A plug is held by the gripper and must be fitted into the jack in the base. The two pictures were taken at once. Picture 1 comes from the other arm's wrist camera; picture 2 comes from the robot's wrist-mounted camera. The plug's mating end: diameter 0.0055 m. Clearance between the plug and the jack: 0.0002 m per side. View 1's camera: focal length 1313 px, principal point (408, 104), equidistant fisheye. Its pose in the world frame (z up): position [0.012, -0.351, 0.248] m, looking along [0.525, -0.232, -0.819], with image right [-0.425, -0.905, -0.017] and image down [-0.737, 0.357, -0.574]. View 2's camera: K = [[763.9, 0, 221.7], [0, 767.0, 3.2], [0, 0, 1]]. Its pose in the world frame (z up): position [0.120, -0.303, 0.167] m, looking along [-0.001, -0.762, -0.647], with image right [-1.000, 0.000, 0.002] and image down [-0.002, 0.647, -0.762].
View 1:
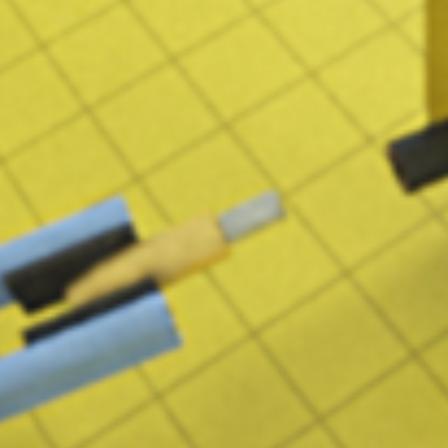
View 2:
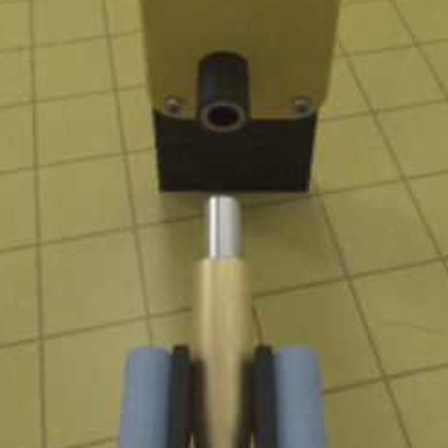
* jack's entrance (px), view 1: (397, 168)
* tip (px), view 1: (281, 202)
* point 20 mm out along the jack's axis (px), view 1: (286, 213)
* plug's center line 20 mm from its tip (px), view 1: (171, 256)
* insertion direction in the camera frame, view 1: [0.90, -0.36, 0.23]
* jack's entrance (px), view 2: (223, 116)
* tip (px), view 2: (222, 200)
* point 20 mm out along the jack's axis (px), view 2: (223, 211)
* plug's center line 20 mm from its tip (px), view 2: (222, 331)
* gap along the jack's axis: 20.4 mm
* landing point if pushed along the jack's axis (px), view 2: (222, 103)
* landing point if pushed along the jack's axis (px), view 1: (396, 156)
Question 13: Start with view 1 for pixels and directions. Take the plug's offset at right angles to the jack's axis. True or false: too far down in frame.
False
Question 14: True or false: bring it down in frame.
True
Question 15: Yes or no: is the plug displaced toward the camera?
Yes
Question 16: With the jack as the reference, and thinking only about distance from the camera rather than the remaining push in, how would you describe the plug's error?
Closer to the camera than the target
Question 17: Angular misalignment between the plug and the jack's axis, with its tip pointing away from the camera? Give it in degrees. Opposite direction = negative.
-7
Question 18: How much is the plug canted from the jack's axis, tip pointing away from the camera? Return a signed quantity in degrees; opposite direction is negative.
-7
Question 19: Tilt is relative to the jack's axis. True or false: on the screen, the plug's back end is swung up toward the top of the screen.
False
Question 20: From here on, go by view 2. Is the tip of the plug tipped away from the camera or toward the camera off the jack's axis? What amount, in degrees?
toward, 8 degrees
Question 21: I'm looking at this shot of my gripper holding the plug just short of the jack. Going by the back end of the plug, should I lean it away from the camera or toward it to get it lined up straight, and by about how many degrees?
Toward the camera, 8°
